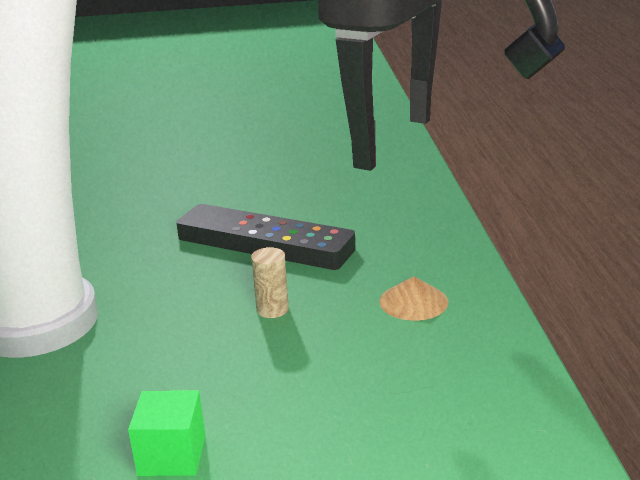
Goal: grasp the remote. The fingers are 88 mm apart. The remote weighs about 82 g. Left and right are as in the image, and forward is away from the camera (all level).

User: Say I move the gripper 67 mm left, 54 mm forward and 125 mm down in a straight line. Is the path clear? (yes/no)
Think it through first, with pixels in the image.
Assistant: Path of the gripper's tip: [393, 142] to [312, 257]
Height above the table: 111 mm to -14 mm
After 135 mm, a finger hits the table at [299, 273].
Answer: no
